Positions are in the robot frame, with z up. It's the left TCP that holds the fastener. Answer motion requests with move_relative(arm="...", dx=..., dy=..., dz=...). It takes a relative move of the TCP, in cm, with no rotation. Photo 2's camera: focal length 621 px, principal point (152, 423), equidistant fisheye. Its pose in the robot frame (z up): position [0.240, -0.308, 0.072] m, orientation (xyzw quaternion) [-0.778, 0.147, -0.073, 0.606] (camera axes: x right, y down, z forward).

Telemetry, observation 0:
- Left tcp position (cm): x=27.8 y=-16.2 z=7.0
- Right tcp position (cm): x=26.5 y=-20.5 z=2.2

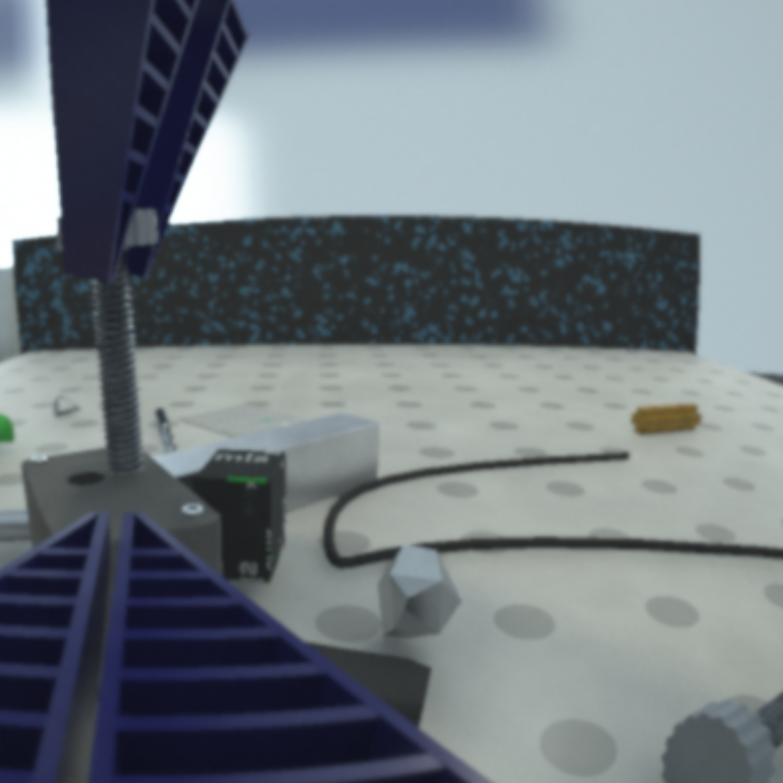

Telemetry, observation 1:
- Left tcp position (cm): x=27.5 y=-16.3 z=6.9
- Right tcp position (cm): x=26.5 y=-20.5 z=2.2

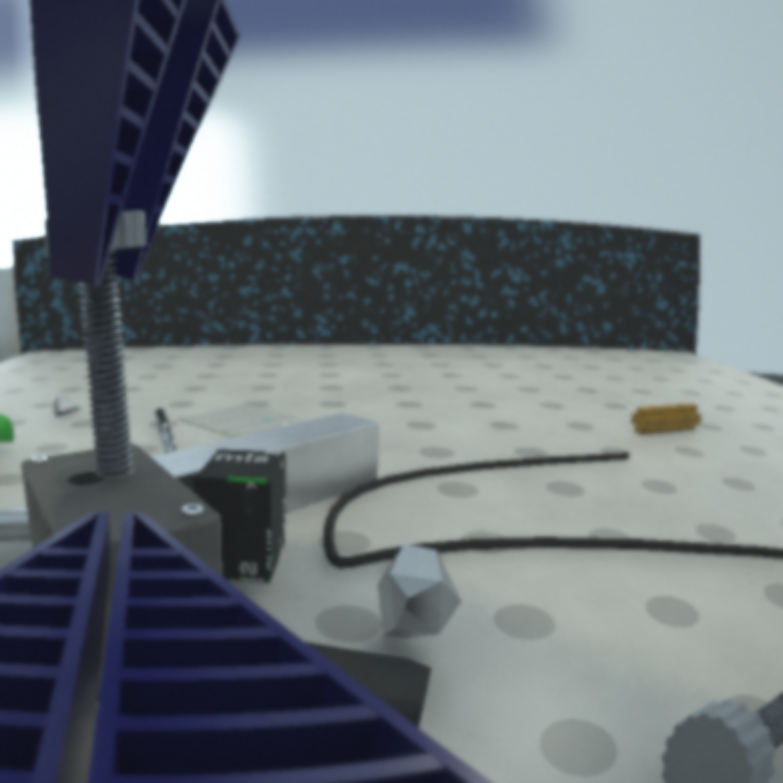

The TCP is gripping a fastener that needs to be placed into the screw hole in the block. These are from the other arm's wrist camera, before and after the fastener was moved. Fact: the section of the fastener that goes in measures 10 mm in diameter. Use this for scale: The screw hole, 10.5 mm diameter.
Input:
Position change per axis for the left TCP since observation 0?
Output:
x=-0.3 y=-0.1 z=-0.1
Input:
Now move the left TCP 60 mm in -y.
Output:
move_relative(arm="left", dx=0.0, dy=-6.0, dz=0.0)
